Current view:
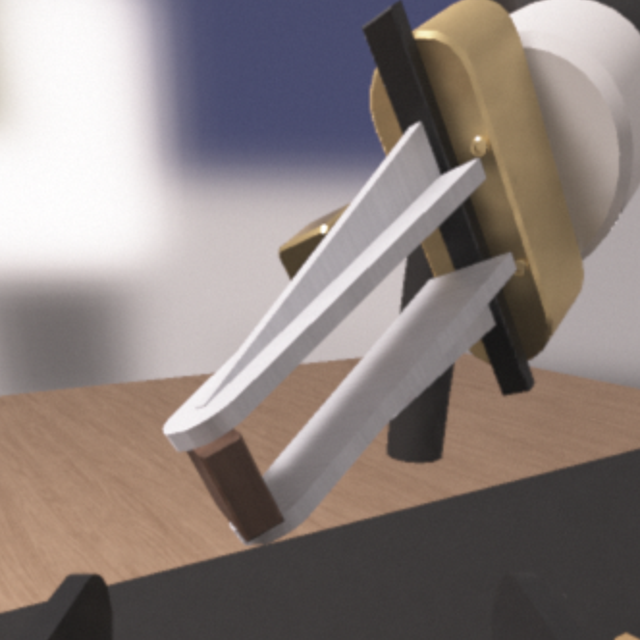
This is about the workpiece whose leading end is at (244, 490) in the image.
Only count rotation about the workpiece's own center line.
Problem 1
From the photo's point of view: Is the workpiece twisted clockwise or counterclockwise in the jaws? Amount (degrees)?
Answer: clockwise, 5.9°

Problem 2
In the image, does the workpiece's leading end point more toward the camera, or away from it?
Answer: toward

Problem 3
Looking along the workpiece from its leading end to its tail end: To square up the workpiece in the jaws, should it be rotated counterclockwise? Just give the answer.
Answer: yes

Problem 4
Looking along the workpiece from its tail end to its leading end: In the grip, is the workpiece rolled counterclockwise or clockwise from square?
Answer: counterclockwise
